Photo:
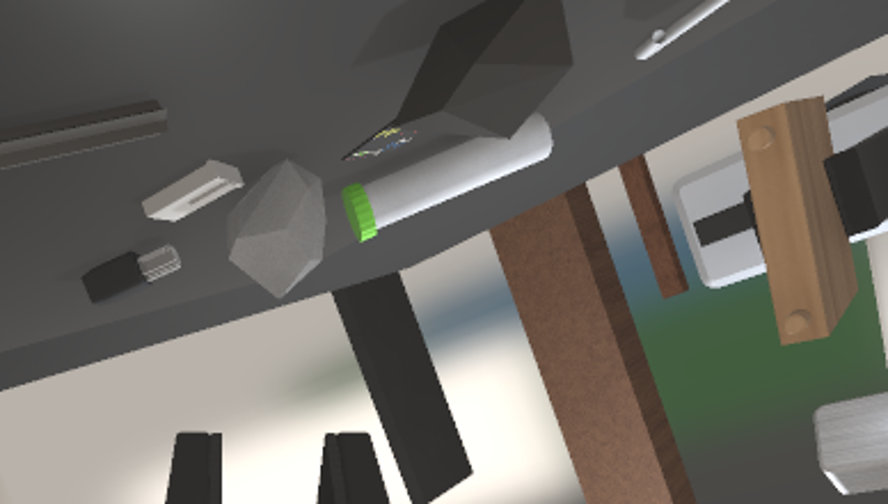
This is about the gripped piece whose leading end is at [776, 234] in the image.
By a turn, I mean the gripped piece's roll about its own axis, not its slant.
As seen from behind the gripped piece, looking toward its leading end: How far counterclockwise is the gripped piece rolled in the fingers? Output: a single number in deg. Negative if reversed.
6
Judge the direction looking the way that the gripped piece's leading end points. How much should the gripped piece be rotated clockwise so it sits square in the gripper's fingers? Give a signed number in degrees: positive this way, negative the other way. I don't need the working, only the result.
6
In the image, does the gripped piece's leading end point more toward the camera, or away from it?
Toward
